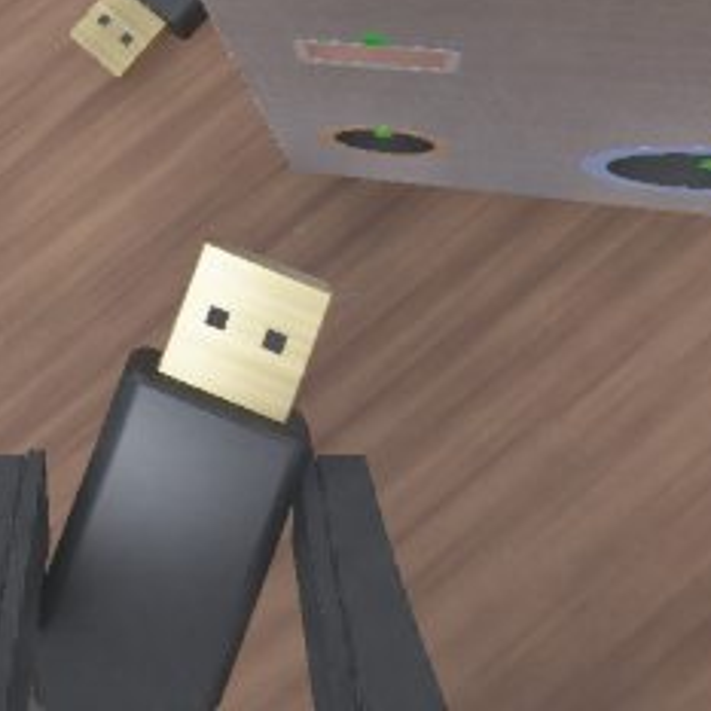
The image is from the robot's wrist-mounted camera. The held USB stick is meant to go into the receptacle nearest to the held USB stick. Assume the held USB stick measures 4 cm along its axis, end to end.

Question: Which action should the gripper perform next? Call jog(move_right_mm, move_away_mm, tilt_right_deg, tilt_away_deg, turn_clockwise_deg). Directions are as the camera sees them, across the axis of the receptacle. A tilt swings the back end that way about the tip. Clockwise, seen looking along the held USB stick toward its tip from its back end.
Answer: jog(7.7, -4.6, 15, -14, -13)
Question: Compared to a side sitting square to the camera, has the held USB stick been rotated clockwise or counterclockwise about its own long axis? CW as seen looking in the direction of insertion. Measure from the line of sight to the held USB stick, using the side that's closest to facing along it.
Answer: Clockwise
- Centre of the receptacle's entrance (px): (375, 56)
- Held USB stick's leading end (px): (268, 262)
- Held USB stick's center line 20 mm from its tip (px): (188, 478)
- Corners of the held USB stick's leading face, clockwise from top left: (206, 233), (329, 282), (334, 293), (204, 241)
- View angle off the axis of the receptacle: 73°
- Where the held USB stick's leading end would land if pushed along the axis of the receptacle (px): (290, 62)
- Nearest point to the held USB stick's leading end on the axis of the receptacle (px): (358, 269)
